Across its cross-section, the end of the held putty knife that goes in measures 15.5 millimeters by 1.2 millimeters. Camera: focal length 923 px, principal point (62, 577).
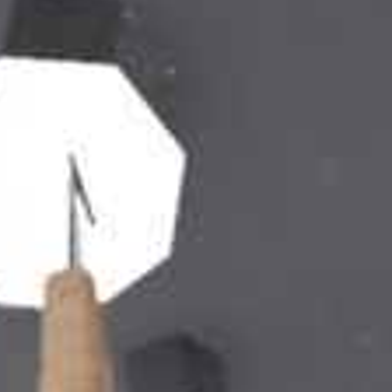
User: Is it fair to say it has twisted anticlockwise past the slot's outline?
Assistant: No

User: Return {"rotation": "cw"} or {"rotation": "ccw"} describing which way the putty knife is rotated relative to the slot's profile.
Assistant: {"rotation": "cw"}

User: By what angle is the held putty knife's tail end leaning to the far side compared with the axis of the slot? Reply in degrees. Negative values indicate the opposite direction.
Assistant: 6

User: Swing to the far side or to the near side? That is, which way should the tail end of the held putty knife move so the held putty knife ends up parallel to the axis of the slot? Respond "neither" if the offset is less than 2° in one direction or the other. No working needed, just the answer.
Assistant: near side

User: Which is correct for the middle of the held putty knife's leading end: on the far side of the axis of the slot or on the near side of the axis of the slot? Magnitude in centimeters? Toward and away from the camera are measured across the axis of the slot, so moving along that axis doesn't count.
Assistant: near side, 0.3 cm

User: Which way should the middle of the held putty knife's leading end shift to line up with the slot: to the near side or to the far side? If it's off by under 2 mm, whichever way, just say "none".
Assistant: far side

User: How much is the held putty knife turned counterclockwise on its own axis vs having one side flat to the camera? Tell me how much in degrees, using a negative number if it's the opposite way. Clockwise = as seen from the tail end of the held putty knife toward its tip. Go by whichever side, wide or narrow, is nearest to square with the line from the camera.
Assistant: 8
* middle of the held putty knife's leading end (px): (75, 192)
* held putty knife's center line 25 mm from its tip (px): (77, 274)
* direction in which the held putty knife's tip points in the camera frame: [-0.01, -0.81, 0.58]
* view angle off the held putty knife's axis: 32°
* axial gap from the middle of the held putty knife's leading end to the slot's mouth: 0.7 cm
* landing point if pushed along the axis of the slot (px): (76, 175)
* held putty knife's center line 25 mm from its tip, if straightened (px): (71, 261)
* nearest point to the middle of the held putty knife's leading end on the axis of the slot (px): (81, 208)
